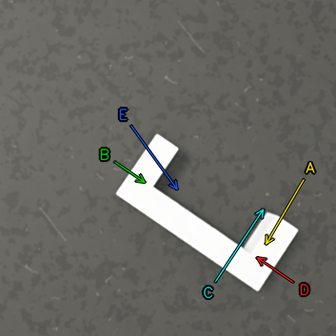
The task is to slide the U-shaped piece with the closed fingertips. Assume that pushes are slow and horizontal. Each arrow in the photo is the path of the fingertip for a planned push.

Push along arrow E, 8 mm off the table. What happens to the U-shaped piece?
It slides along with almost no turn.
